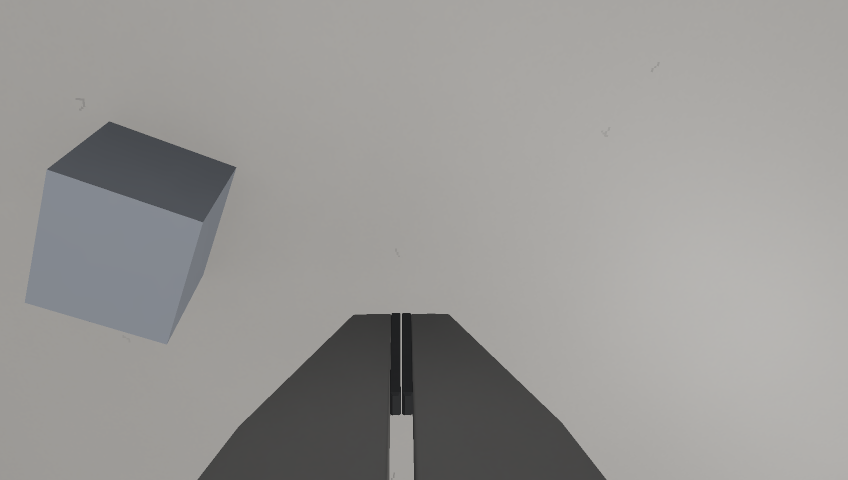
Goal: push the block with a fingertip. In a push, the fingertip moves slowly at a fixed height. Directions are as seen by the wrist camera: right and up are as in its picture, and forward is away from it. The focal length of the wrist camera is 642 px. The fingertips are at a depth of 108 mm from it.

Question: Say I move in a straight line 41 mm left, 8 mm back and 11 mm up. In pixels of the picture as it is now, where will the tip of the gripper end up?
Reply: (139, 255)

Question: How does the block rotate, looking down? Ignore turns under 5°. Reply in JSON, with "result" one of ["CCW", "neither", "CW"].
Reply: {"result": "CW"}
